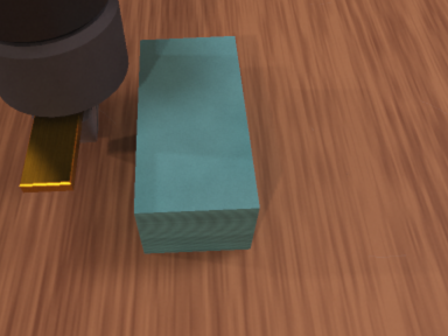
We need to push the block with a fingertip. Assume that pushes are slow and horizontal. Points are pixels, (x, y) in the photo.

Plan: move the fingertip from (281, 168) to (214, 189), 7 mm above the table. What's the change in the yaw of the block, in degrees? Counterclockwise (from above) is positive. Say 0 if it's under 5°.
-12
